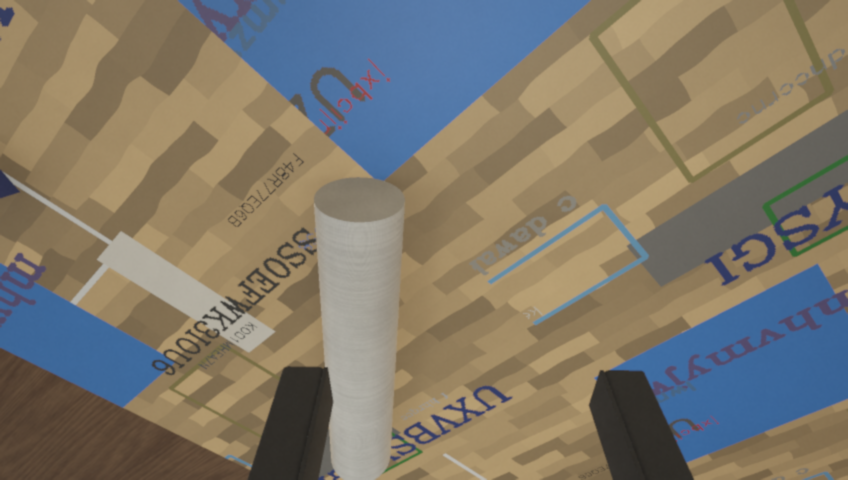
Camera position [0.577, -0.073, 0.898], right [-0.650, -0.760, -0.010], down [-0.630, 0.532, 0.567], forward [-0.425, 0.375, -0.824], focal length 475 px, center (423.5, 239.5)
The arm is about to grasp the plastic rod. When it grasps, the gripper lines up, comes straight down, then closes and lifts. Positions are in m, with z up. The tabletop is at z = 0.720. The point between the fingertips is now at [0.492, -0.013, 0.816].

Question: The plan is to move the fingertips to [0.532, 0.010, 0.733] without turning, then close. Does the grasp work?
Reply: Yes

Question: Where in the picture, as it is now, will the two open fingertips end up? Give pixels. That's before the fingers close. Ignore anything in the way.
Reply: [253, 185] and [431, 187]

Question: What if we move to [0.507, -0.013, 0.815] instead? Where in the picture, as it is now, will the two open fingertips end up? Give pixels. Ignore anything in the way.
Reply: [290, 353] and [564, 356]

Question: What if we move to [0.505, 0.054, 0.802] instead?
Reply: [171, 414] and [382, 417]

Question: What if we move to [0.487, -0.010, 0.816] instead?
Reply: [338, 398] and [593, 401]

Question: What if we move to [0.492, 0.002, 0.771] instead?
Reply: [324, 299] and [521, 302]

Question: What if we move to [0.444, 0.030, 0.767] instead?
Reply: [363, 388] and [527, 390]

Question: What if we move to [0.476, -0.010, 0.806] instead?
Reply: [372, 387] and [605, 389]

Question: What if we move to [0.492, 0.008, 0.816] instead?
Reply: [281, 414] and [529, 417]
